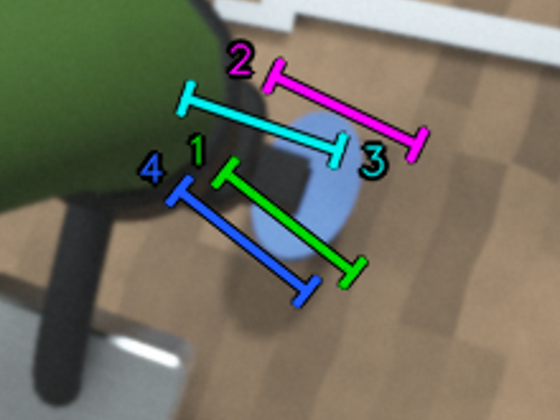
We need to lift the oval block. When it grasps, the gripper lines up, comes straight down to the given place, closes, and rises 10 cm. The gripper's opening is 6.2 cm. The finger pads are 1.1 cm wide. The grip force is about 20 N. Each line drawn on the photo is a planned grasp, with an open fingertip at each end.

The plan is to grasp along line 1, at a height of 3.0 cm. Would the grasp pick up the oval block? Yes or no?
Yes
